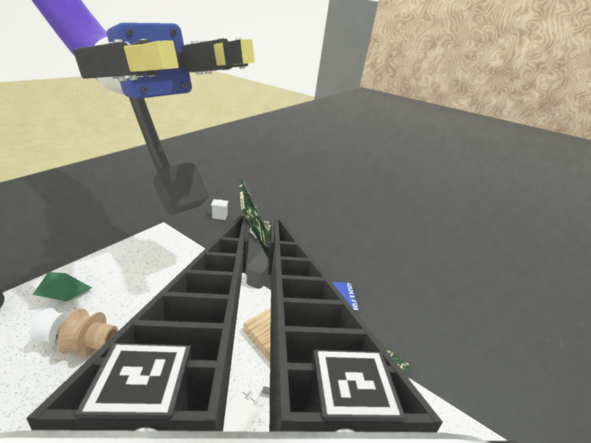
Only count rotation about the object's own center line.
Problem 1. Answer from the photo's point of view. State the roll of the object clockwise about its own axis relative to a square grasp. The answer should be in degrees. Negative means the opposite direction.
-28
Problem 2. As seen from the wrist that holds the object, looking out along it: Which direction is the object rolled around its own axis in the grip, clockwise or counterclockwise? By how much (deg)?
28° counterclockwise
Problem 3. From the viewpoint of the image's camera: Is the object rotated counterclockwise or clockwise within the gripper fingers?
counterclockwise
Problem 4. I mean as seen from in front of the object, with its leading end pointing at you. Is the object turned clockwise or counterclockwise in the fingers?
clockwise
